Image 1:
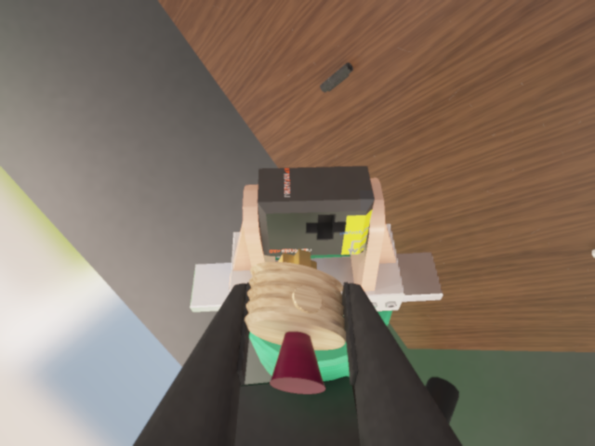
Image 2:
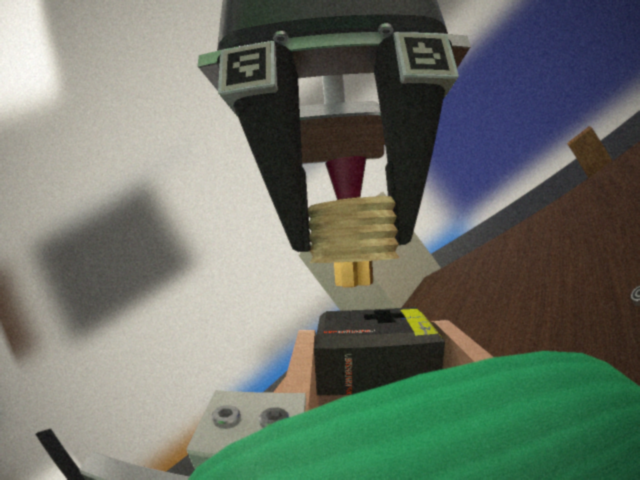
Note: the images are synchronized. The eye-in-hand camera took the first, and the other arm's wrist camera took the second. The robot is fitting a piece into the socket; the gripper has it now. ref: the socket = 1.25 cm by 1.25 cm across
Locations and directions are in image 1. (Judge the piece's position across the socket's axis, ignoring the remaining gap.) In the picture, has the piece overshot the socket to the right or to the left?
It has overshot to the left.
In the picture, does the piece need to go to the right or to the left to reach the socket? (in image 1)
It needs to go to the right.
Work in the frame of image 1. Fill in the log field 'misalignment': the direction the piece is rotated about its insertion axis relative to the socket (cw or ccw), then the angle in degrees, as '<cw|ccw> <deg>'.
cw 22
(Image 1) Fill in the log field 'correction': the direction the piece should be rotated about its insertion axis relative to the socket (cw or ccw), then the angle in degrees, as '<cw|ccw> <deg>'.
ccw 22
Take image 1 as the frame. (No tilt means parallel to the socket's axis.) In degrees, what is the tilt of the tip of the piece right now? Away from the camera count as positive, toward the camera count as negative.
+6°
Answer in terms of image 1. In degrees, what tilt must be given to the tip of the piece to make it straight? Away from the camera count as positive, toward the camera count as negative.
-6°
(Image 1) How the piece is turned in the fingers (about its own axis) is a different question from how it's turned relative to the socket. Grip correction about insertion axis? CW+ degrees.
-22°
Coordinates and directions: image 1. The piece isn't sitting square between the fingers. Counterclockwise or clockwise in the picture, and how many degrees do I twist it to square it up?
Counterclockwise, 22°
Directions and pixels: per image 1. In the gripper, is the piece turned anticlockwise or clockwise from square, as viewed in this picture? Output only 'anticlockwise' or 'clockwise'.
clockwise
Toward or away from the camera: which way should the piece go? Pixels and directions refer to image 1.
Toward the camera
